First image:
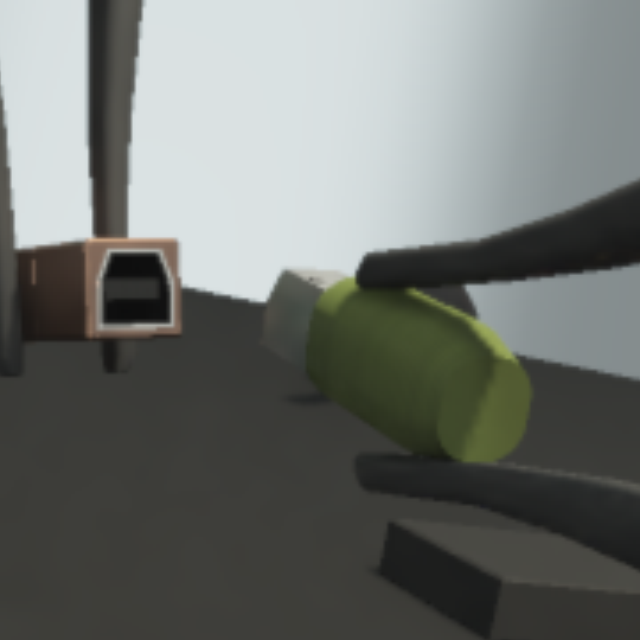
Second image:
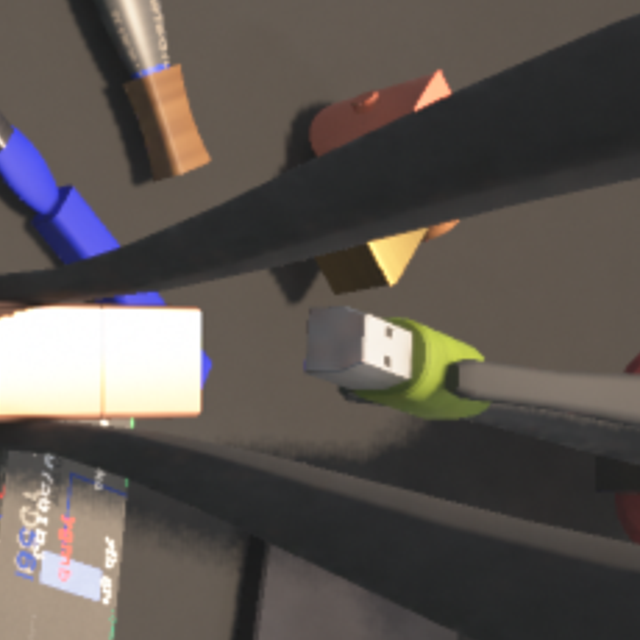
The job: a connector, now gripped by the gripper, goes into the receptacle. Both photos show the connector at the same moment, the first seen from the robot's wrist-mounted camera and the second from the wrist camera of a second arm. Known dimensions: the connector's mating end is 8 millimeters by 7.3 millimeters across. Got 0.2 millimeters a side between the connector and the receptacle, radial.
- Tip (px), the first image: [305, 306]
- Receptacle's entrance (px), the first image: [135, 288]
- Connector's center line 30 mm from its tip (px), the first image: [453, 392]
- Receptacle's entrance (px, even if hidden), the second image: [165, 361]
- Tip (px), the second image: [335, 338]
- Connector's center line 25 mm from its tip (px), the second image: [428, 375]
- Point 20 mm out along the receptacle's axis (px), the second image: [301, 361]
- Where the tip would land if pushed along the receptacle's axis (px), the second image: [147, 337]
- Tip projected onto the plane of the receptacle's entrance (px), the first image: [158, 314]
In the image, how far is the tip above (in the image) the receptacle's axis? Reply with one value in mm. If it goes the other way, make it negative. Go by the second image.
+2.6
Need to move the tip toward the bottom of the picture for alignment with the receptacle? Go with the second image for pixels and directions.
Yes
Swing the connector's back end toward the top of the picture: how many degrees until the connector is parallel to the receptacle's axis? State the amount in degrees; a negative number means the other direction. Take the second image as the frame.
+10
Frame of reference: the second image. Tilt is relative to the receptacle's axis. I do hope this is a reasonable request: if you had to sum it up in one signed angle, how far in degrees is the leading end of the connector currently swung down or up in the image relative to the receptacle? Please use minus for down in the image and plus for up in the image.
+10°
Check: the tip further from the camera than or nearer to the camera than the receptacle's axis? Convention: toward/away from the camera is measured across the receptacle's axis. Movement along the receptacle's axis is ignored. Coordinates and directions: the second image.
Further
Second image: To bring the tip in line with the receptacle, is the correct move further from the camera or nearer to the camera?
Nearer
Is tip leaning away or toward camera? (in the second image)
toward
